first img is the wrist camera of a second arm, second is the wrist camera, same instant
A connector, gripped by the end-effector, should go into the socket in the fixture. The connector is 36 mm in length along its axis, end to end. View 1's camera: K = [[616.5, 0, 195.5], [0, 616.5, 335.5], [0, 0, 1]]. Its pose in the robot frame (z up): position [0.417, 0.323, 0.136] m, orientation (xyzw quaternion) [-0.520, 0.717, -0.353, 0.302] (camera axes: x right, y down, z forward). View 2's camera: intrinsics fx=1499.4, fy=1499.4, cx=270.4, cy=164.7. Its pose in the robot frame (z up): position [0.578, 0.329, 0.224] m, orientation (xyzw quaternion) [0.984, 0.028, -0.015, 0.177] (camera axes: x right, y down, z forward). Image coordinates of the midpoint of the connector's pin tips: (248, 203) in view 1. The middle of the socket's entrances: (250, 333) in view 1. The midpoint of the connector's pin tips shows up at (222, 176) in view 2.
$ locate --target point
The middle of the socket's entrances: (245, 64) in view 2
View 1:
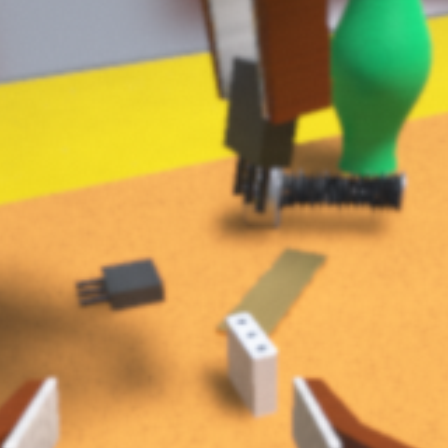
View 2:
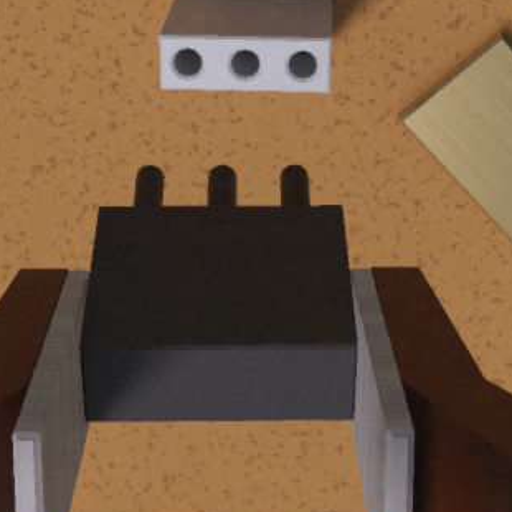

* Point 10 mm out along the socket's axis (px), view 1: (249, 306)
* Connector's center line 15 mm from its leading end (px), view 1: (256, 147)
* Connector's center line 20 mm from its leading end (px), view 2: (220, 283)
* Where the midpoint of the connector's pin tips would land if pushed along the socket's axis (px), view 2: (244, 64)
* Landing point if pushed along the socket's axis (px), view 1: (250, 333)
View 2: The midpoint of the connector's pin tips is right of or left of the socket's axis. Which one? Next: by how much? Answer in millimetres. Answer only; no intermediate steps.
0.1 mm left
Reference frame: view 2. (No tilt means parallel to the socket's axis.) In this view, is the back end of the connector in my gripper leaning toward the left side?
No
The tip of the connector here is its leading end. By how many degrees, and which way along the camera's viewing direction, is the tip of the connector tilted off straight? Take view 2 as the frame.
11° toward the camera
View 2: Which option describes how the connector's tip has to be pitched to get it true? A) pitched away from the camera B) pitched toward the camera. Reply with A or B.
A
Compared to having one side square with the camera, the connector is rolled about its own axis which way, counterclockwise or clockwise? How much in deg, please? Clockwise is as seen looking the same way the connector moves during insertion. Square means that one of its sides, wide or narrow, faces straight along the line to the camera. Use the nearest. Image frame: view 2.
1° counterclockwise
